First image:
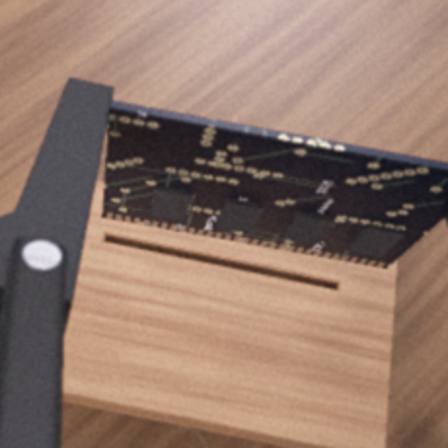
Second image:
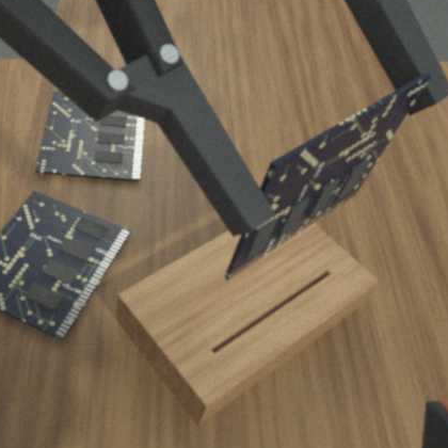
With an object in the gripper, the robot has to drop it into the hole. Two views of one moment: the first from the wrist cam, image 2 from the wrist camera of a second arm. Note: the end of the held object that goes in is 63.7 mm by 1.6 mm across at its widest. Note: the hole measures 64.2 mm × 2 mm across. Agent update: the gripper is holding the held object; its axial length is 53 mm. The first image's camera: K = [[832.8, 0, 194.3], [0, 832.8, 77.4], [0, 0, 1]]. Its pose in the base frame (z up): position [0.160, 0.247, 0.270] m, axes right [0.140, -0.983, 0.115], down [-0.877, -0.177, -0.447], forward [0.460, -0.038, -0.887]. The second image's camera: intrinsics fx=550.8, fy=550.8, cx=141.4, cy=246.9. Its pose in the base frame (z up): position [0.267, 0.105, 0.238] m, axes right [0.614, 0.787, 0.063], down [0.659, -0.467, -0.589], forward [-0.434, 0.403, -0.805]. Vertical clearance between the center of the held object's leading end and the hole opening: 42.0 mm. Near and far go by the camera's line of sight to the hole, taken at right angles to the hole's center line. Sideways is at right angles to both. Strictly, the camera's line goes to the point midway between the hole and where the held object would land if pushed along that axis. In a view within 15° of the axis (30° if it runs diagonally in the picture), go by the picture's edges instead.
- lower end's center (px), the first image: [245, 240]
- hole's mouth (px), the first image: [222, 261]
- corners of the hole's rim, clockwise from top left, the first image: [108, 234], [336, 282], [335, 289], [106, 241]
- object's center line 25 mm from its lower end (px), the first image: [267, 200]
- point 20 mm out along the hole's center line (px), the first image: [233, 241]
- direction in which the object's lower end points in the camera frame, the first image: [-0.12, 0.48, 0.87]
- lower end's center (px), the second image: [293, 233]
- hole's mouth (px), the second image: [274, 308]
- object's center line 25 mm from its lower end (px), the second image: [319, 185]
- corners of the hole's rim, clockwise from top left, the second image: [212, 347], [326, 270], [329, 273], [215, 351]
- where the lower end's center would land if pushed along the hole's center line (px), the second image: [264, 297]
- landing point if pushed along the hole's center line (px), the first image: [218, 283]
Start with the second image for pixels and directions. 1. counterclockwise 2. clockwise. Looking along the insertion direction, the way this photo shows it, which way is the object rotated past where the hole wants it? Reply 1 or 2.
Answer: 1
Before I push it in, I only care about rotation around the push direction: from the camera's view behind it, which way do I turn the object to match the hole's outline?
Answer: Clockwise
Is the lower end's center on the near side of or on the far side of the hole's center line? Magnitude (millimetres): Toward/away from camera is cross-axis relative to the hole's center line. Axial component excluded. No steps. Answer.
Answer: 3 mm to the far side
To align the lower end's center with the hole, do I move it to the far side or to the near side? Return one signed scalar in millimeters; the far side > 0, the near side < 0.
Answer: -3
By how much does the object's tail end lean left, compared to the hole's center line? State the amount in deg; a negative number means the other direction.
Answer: -2
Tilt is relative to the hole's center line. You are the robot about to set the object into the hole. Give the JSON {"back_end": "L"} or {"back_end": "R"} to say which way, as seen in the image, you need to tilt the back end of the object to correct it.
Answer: {"back_end": "L"}
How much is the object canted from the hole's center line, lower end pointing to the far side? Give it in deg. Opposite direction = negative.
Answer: +1
